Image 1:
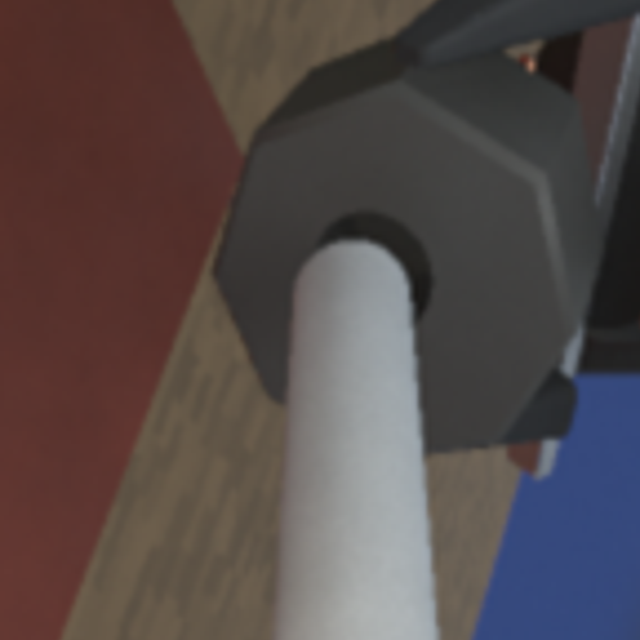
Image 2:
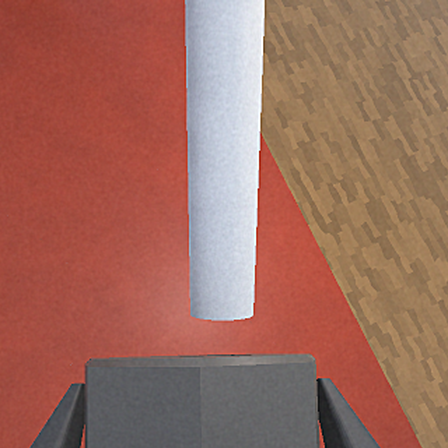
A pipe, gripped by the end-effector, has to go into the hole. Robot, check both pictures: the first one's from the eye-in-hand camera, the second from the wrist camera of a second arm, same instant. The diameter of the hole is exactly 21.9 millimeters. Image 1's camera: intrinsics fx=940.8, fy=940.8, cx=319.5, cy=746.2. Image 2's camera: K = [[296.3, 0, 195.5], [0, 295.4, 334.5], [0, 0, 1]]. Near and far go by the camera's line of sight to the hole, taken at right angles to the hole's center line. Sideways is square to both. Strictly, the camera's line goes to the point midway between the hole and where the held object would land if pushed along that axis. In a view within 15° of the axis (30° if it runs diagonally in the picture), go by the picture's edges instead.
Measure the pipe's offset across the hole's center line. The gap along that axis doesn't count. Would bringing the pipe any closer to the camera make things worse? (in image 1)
Yes

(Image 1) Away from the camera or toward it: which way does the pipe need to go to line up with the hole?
away

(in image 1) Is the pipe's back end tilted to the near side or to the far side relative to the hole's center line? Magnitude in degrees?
Near side, 9.2°

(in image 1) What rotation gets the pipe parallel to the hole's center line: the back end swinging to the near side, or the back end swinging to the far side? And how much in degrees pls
Far side, 9.2°

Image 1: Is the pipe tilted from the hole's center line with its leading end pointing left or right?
Left

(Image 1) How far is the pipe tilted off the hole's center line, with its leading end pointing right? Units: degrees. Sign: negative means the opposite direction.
-15.2
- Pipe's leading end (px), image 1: (351, 300)
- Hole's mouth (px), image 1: (371, 277)
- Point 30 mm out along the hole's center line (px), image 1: (316, 370)
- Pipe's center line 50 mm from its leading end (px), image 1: (353, 492)
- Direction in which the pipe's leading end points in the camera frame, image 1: [0.02, -0.80, 0.60]
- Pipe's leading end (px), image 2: (221, 314)
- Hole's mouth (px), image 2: (214, 355)
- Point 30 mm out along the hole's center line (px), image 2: (212, 259)
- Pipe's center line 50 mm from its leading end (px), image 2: (223, 128)
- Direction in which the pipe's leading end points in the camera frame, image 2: [0.01, 0.97, 0.25]
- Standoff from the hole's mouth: 12.7 mm
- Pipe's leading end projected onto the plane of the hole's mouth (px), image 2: (222, 355)
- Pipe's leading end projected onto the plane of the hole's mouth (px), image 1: (373, 264)
